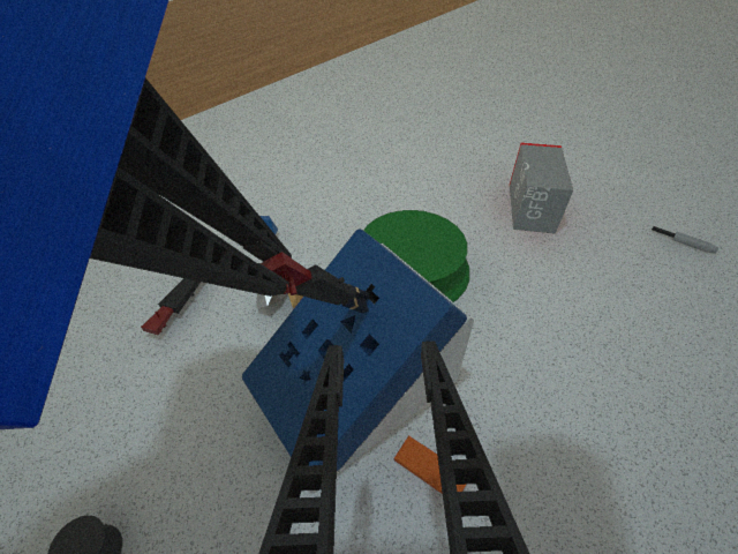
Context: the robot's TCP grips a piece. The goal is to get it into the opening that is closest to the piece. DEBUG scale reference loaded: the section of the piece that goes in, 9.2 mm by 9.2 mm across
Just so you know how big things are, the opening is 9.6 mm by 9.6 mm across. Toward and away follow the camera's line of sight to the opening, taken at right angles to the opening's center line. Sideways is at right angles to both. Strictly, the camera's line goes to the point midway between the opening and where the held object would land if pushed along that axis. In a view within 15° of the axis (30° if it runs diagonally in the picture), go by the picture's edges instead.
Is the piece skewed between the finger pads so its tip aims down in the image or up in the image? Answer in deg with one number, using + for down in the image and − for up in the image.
-8
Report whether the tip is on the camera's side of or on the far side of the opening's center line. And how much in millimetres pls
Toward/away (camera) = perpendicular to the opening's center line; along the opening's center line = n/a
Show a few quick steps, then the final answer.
Tip at x=363, y=304, opening at x=371, y=295
Gap along the axis ≈ 0.6 mm
Pushed straight in, it lands at x=364, y=304
Its miss has a component of 2.5 px away from the camera
Scale that way ≈ 1.58 px/mm
Offset = 2.5 / 1.58 = 1.6 mm
Final answer: 1.6 mm to the far side
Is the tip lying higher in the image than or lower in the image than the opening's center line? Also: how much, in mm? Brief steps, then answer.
Tip at x=363, y=304, opening at x=371, y=295
Gap along the axis ≈ 0.6 mm
Pushed straight in, it lands at x=364, y=304
Its miss has a component of 11.1 px down in the image
Scale that way ≈ 1.88 px/mm
Offset = 11.1 / 1.88 = 5.9 mm
Final answer: 5.9 mm lower
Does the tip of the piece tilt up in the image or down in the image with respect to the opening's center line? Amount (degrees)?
1° up
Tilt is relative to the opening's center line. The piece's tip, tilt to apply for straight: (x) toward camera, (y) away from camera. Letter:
x
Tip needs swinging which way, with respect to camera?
Toward the camera.
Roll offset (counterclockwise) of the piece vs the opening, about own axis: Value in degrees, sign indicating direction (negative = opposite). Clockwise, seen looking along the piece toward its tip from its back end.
-28
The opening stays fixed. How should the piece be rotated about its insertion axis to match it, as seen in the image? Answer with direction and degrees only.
counterclockwise 28 degrees
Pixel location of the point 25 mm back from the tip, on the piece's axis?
x=341, y=294
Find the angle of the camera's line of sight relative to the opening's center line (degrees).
33
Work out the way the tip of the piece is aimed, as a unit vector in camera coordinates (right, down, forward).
[0.42, 0.23, 0.88]
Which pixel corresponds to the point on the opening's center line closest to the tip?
x=370, y=295
